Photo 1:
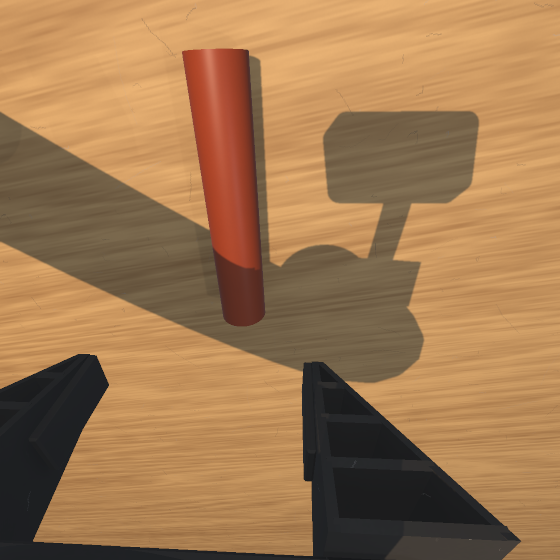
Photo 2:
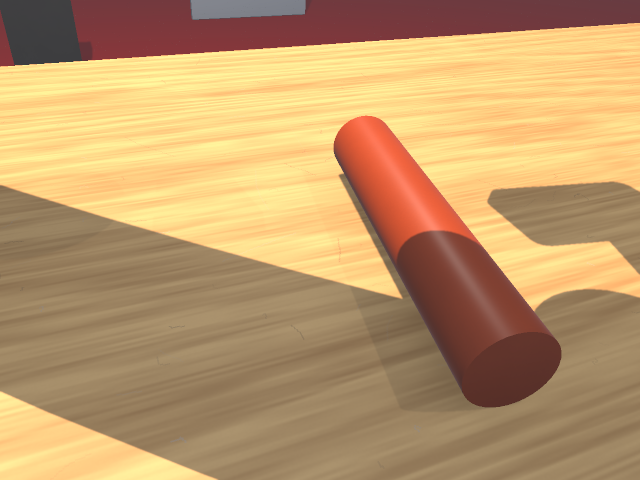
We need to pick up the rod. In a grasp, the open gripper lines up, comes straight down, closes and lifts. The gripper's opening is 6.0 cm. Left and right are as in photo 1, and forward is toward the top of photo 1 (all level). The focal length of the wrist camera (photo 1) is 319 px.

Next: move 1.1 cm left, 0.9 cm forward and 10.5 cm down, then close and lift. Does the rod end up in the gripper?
No.
